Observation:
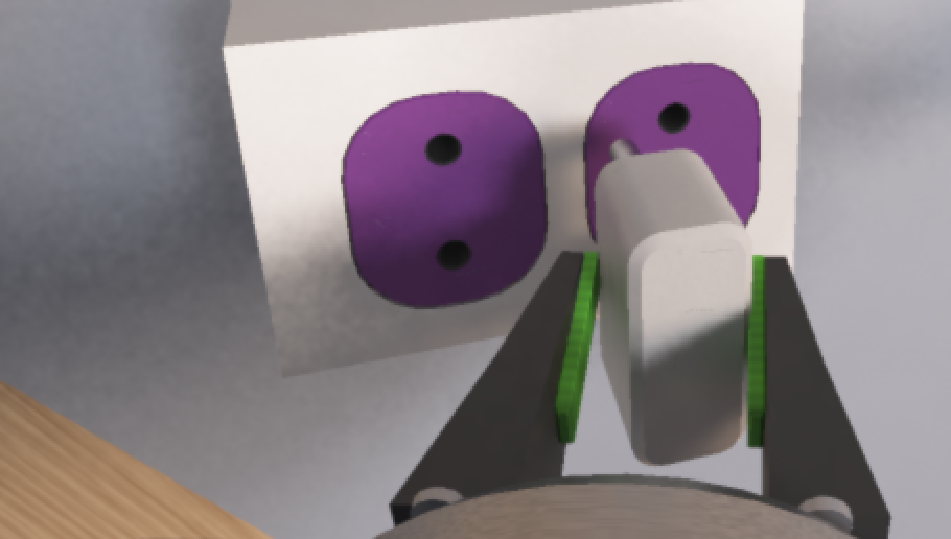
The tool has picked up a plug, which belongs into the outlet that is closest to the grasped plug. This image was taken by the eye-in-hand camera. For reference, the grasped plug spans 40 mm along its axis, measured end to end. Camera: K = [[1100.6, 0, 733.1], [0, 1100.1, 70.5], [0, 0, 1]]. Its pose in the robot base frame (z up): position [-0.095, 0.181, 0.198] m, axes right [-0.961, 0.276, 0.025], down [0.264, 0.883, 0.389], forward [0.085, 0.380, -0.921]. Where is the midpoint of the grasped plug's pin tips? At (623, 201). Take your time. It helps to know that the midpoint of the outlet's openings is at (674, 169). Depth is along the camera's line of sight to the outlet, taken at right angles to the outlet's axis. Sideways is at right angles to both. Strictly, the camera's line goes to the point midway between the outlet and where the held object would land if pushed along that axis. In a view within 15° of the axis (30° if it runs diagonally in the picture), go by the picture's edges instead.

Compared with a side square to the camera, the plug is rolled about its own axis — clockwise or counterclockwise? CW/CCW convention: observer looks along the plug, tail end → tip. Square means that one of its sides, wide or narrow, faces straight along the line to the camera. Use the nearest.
clockwise

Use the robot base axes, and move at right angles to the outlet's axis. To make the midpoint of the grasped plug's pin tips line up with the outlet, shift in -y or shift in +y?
+y

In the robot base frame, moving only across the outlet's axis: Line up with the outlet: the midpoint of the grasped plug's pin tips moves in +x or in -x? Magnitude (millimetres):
10 mm -x

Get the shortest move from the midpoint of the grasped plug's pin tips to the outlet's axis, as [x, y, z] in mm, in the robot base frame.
[-9.8, 2.0, -3.2]

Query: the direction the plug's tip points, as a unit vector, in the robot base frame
[0.27, -0.10, -0.96]

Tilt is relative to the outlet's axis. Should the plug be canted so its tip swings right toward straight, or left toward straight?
Left

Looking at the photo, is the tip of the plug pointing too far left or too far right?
It's pointing too far right.

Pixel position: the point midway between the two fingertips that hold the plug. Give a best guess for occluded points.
(674, 268)

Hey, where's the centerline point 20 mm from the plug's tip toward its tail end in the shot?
(654, 270)

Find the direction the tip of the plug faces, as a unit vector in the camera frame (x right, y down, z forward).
[-0.31, -0.39, 0.86]

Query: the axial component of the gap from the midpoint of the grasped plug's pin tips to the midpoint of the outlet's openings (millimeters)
7

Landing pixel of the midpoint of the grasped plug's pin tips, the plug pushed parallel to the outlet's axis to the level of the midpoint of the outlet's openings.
(614, 183)
